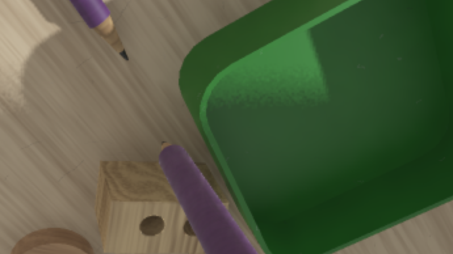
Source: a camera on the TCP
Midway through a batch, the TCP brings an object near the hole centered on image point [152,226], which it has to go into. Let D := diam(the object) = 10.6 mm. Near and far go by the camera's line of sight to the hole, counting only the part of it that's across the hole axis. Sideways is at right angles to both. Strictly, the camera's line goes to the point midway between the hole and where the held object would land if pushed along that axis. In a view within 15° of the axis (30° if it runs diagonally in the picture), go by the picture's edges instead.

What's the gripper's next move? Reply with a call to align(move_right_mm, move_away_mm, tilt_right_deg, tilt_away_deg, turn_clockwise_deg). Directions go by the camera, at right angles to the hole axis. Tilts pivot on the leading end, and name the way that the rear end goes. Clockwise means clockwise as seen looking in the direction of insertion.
align(-17.7, 38.8, -1, 12, 0)
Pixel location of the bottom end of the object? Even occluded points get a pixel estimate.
(163, 142)
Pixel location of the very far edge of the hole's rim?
(156, 235)
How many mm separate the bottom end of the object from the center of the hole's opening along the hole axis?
2 mm
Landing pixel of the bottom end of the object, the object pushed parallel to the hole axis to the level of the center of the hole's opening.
(162, 140)
